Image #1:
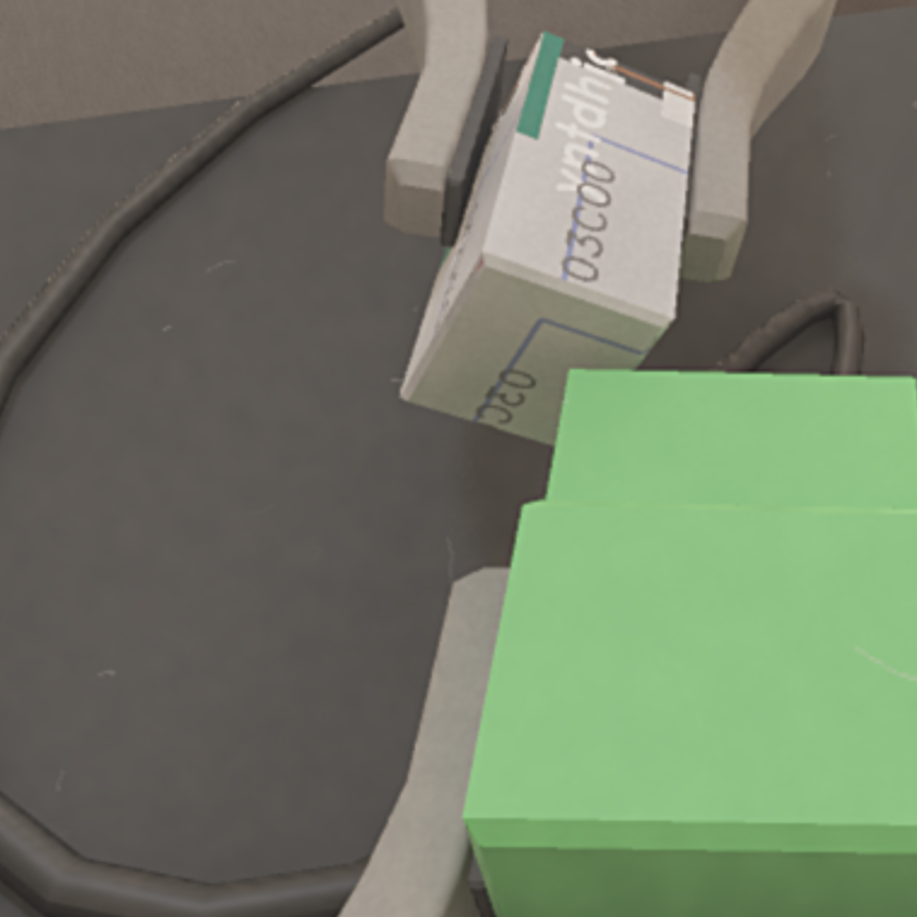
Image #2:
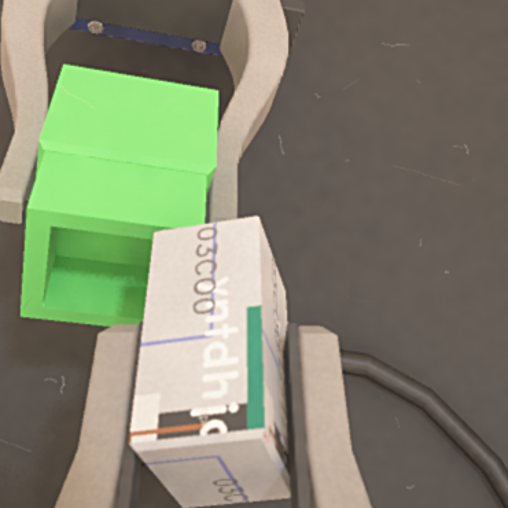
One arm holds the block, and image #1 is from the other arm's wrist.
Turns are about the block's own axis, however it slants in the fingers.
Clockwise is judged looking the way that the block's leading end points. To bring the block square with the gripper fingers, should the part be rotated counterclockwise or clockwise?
Clockwise
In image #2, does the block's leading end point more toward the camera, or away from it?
Away
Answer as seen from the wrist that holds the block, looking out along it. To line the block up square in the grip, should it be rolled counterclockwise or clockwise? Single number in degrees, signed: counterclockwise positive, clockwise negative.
-15.2
